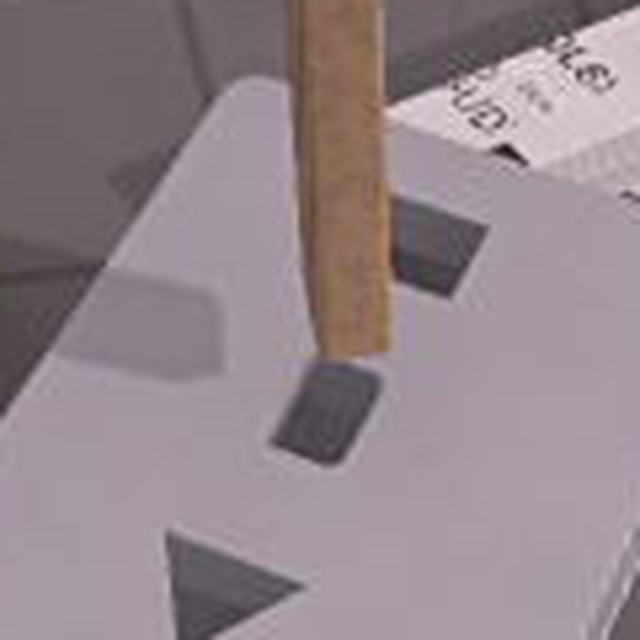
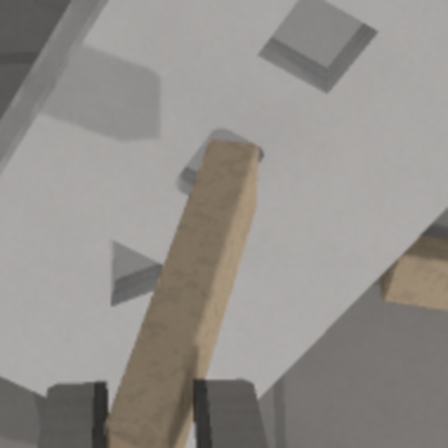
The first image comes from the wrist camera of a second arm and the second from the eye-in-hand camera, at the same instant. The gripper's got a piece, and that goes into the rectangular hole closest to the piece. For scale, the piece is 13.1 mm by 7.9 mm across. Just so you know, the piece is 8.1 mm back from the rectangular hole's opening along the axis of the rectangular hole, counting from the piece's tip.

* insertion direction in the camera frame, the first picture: [-0.02, 0.53, 0.85]
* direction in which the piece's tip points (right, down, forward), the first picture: [0.13, 0.54, 0.83]
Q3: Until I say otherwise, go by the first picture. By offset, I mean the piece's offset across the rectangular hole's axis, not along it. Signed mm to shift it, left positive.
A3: 1.2 mm
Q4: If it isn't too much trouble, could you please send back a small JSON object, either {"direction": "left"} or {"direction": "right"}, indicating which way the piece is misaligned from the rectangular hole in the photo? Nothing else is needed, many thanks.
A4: {"direction": "right"}
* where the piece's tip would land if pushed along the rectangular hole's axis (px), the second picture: (235, 143)
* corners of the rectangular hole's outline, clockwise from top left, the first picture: (308, 348), (390, 378), (337, 471), (253, 440)
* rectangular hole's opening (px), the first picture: (322, 408)
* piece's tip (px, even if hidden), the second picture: (233, 173)
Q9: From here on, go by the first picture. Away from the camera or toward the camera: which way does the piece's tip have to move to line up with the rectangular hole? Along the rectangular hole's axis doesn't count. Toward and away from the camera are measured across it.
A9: toward
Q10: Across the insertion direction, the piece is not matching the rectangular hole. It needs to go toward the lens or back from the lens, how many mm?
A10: Toward the lens, 5.7 mm.
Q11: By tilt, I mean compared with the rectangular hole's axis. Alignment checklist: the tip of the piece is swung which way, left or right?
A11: right
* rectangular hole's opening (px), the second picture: (218, 169)
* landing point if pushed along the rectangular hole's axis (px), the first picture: (339, 372)
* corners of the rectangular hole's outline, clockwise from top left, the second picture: (217, 123), (268, 151), (219, 212), (170, 186)
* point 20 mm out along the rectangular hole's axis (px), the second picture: (211, 246)
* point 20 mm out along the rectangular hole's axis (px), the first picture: (342, 274)
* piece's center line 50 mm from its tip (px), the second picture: (160, 392)
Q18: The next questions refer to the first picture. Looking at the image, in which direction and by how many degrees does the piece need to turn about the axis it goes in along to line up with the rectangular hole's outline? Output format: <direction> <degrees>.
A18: clockwise 32
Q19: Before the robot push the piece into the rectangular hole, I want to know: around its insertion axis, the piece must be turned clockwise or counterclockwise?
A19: Clockwise
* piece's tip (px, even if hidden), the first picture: (347, 319)
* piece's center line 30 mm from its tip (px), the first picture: (336, 96)
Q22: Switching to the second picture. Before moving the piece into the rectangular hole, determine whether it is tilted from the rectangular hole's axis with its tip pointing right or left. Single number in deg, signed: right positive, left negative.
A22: 8
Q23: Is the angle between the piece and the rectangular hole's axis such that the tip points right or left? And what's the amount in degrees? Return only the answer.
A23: right, 8°
